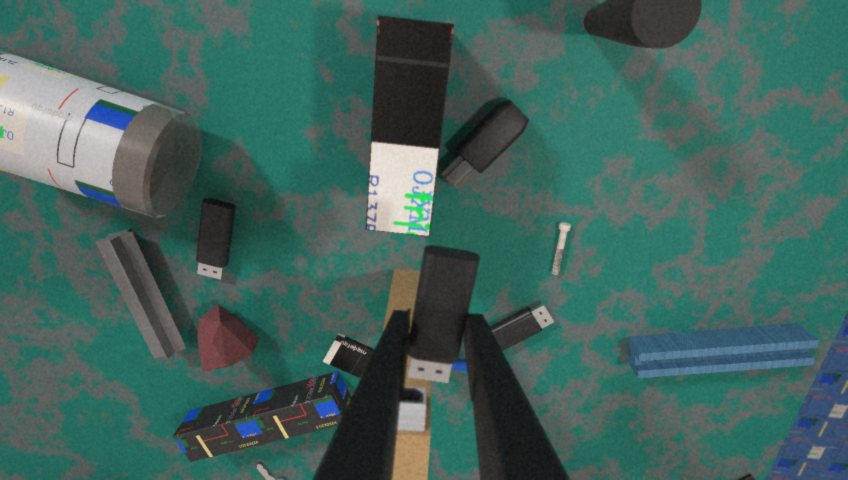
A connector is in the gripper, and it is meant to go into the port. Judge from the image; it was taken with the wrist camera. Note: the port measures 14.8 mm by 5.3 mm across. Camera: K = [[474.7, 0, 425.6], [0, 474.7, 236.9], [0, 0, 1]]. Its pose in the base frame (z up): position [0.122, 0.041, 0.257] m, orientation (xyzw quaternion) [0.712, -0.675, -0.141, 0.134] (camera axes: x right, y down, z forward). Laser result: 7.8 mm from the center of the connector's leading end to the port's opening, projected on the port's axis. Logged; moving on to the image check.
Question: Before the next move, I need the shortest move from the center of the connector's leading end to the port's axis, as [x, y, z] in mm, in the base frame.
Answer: [0.0, 9.7, 0.8]

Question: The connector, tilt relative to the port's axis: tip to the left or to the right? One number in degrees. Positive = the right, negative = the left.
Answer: -6.2

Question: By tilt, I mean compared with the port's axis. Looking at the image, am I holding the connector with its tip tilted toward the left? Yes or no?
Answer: Yes

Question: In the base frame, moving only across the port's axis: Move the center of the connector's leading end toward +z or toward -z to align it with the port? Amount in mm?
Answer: 1 mm +z

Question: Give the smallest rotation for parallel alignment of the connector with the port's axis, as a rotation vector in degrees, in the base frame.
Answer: [0, -2, 6]

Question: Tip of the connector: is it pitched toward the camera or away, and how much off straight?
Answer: Toward, 2.4°

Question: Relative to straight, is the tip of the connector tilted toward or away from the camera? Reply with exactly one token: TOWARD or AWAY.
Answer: TOWARD

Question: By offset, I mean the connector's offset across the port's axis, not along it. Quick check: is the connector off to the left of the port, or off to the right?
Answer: It's off to the right.

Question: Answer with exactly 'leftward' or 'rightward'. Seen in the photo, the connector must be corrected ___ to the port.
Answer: leftward

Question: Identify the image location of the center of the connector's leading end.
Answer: (428, 376)

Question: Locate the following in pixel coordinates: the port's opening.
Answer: (399, 394)

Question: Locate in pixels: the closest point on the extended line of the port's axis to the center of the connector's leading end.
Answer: (400, 376)

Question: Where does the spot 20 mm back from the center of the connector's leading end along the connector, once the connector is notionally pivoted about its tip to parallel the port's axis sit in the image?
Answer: (431, 328)

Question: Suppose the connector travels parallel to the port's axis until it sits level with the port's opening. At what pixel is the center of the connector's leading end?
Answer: (427, 394)
